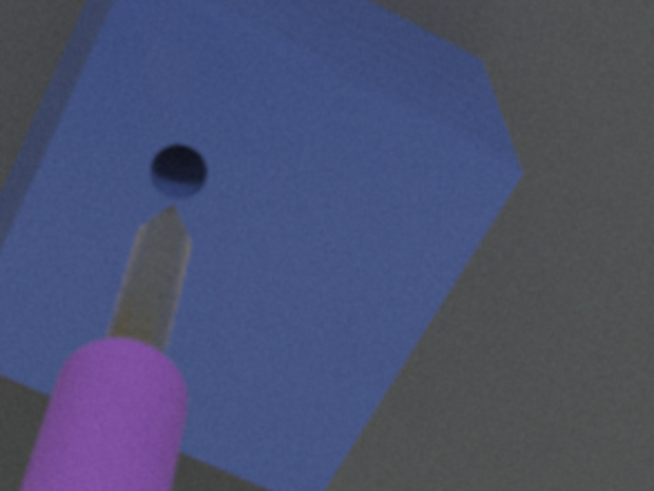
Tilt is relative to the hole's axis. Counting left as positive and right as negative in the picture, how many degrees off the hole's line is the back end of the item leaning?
5°
